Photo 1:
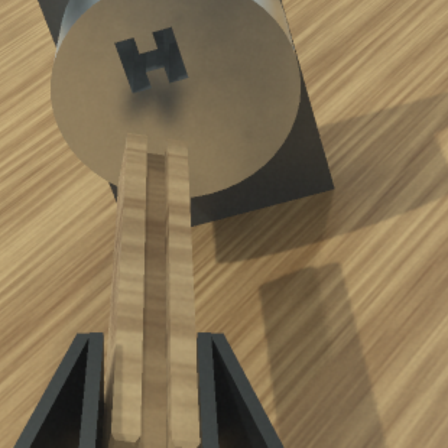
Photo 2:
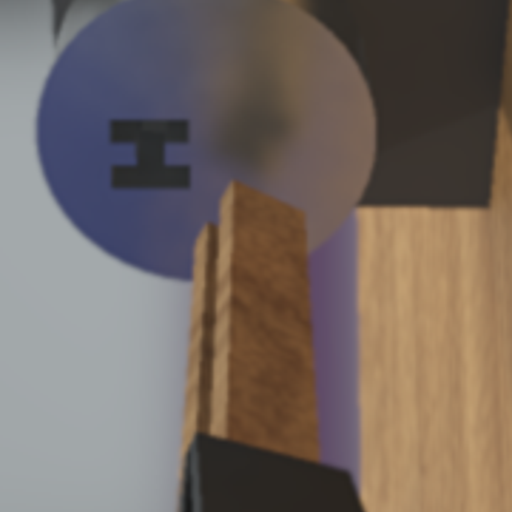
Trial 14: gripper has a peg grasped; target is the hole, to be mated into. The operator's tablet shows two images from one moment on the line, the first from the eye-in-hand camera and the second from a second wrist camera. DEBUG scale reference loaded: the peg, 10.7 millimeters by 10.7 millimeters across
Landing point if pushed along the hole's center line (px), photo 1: (152, 129)
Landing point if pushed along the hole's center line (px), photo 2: (250, 181)
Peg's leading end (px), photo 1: (152, 160)
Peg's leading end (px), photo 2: (250, 224)
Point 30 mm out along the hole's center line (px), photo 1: (150, 145)
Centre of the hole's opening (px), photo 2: (150, 154)
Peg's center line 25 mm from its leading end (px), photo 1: (151, 245)
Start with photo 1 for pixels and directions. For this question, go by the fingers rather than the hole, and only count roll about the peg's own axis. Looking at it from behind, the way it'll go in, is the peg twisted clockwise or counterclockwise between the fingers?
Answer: clockwise
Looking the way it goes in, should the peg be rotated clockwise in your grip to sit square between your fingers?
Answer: No
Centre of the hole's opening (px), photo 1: (151, 60)
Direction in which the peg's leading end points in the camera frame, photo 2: [-0.04, -0.41, 0.91]
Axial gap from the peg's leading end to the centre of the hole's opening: 1.13 cm
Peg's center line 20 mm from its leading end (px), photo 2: (249, 313)
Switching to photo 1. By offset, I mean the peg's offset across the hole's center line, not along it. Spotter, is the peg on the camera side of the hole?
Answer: No
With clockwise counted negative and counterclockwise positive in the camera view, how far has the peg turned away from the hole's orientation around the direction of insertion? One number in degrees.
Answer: -27°
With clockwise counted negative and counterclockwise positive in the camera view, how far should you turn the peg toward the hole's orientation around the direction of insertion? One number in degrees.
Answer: +27°
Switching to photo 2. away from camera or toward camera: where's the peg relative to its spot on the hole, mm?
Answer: away from camera, 3.3 mm
